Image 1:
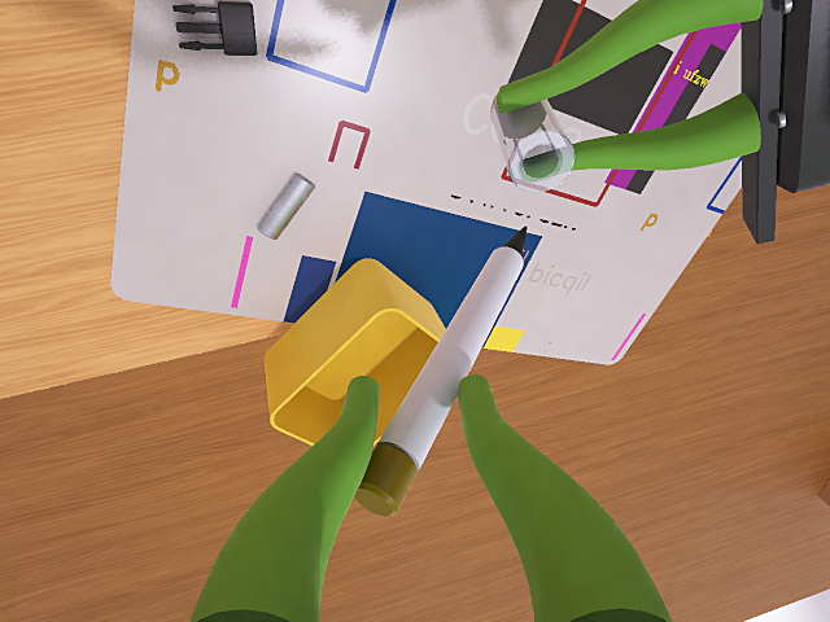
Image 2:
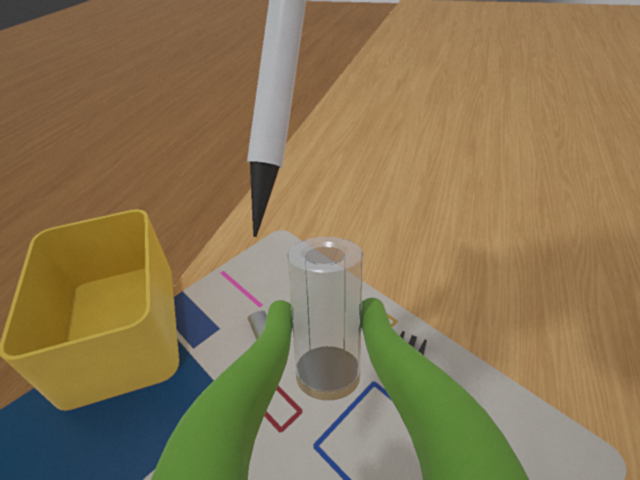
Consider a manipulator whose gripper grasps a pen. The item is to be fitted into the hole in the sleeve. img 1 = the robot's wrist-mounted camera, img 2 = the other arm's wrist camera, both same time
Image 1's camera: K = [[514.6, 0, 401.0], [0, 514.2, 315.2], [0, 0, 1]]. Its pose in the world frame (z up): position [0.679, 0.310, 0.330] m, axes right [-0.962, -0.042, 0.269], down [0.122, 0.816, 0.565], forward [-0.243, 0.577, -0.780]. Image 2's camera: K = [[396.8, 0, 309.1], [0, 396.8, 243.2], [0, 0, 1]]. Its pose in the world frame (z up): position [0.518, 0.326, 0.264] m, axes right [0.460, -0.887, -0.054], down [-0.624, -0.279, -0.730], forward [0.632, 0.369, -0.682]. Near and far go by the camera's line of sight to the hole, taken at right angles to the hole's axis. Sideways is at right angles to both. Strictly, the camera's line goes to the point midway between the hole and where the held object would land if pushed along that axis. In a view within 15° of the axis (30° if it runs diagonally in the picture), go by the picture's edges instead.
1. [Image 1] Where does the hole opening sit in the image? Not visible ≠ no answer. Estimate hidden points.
x=541, y=163
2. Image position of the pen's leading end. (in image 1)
x=525, y=227
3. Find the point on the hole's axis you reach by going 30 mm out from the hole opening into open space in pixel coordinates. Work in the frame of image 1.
x=562, y=212
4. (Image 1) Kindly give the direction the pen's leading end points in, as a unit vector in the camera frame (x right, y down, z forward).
[0.44, -0.61, 0.66]
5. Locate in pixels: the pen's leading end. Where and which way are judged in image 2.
x=254, y=237
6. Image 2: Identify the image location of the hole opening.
x=324, y=252
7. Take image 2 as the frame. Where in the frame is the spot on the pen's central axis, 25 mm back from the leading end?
x=266, y=155
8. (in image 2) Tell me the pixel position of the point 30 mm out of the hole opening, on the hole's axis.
x=322, y=144
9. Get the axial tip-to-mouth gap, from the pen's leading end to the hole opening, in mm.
0.4
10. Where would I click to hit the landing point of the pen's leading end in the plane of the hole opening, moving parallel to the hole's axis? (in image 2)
x=255, y=238
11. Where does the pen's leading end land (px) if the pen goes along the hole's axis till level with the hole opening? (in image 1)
x=525, y=226
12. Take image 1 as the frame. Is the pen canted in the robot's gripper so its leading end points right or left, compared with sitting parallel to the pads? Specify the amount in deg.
25° right
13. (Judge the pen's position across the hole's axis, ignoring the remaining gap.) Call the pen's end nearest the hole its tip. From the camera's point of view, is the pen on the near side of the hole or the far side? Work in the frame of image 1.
The far side.
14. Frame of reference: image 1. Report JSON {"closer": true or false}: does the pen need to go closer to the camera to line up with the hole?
{"closer": true}
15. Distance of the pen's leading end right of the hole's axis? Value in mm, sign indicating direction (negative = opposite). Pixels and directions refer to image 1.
-11.7
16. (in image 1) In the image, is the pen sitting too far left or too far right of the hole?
Left
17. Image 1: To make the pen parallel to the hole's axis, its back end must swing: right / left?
right
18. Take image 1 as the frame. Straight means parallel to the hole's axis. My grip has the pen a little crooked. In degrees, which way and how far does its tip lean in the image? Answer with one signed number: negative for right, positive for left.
-23°
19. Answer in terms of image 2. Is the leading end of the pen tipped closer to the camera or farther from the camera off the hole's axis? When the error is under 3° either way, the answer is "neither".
closer
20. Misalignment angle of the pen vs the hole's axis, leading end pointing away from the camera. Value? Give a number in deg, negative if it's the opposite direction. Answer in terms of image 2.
-23
